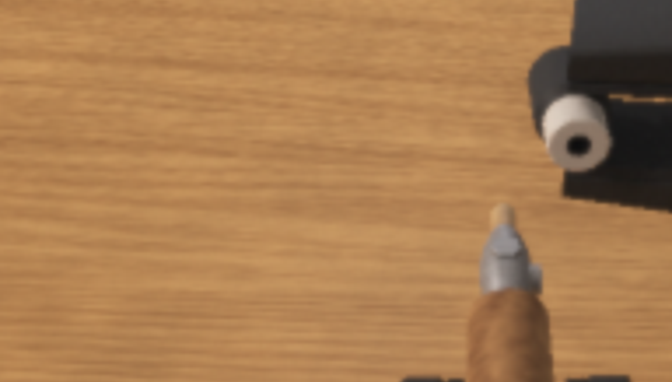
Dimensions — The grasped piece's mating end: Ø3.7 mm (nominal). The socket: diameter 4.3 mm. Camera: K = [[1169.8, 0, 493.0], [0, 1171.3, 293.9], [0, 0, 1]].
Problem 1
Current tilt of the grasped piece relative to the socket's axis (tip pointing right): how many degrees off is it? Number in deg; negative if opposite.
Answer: 2
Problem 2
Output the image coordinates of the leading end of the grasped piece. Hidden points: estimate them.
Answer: (503, 211)
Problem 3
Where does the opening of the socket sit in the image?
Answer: (578, 145)
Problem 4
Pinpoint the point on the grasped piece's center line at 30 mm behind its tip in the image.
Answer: (508, 335)
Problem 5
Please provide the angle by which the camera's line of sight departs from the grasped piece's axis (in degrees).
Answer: 33 degrees
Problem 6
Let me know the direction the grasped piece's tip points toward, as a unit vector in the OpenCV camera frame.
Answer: [-0.02, -0.61, 0.79]
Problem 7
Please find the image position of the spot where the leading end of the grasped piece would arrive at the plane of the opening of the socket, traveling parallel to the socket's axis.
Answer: (497, 160)
